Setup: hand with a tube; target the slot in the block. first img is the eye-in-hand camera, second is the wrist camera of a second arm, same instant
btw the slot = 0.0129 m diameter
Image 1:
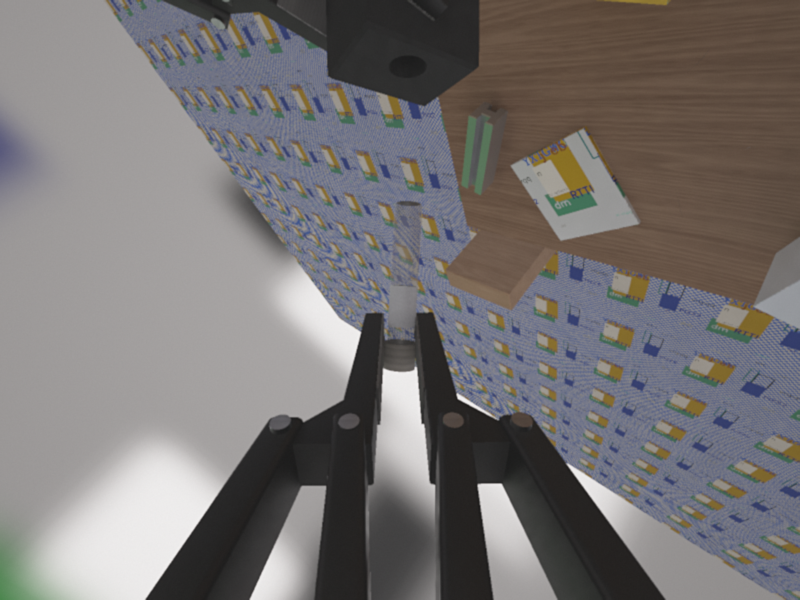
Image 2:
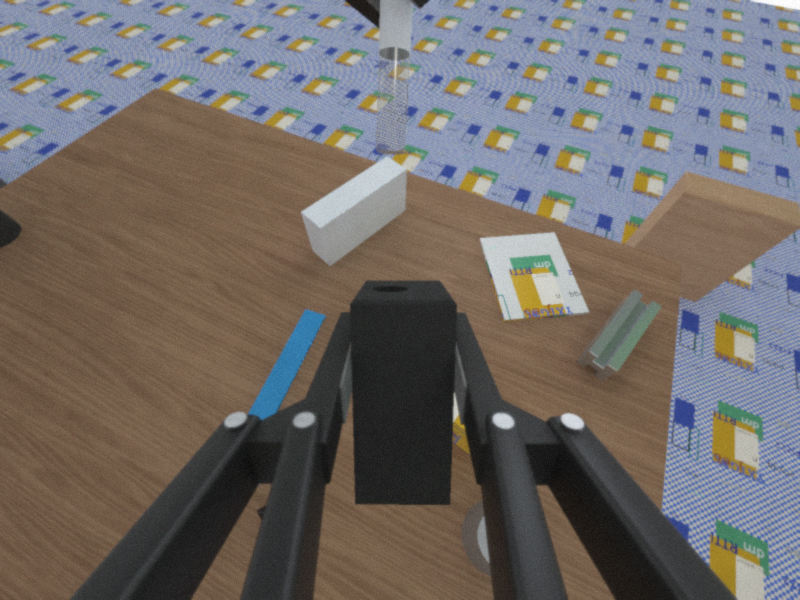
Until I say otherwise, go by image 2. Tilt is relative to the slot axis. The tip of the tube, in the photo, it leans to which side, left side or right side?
left
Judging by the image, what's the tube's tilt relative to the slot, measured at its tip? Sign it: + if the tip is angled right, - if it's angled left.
-3°
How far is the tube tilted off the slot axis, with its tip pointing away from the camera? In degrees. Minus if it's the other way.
3
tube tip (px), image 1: (408, 203)
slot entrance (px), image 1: (407, 67)
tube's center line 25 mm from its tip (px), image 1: (404, 275)
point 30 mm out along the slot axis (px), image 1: (408, 157)
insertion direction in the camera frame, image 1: [-0.01, -1.00, -0.05]
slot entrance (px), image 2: (389, 288)
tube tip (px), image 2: (390, 152)
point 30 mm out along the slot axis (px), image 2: (389, 201)
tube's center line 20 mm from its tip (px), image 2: (393, 84)
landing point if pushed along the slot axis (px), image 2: (391, 288)
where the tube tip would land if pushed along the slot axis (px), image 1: (407, 68)
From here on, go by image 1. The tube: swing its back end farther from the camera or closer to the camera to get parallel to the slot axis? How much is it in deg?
1 degree closer
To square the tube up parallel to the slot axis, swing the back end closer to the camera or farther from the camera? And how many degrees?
1 degree closer
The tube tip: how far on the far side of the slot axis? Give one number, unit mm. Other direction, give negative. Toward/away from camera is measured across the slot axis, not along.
0
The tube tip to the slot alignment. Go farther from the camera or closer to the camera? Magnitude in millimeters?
0 mm
